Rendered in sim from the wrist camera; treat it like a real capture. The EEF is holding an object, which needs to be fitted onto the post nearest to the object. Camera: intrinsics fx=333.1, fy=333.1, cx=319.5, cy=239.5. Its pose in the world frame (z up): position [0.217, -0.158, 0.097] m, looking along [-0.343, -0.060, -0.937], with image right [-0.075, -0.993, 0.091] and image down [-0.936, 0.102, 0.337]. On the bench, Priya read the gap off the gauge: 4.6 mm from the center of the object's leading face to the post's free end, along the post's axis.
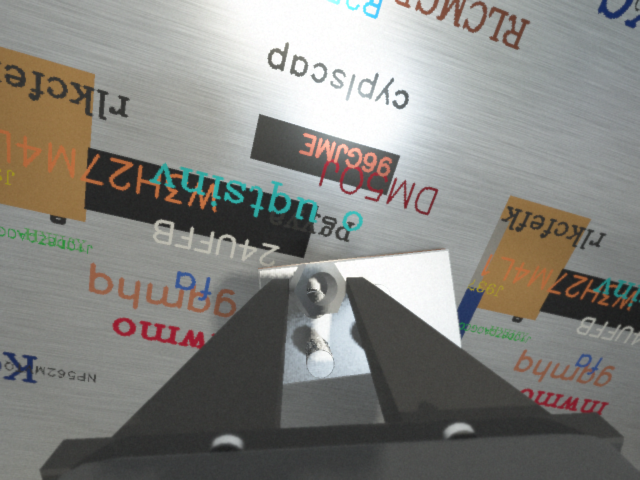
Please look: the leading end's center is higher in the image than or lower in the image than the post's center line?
higher
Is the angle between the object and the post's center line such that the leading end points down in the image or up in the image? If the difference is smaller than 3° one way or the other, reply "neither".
neither
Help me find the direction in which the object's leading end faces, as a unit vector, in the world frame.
[-0.37, 0.31, -0.88]
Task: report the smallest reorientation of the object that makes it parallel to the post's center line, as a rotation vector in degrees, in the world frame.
[-16, 2, 7]
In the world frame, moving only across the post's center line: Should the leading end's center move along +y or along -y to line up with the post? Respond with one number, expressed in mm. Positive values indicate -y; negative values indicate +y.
0
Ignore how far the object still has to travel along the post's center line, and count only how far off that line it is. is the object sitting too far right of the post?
no
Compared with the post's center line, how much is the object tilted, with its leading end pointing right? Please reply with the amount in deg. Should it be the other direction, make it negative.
-18
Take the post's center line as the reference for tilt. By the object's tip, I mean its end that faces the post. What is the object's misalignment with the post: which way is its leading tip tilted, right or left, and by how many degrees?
Left, 18 degrees
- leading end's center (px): (313, 287)
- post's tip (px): (314, 305)
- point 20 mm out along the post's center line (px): (316, 311)
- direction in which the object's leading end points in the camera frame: [-0.36, 0.08, 0.93]
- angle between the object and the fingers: 27°
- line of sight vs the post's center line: 7°
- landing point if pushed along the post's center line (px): (312, 286)
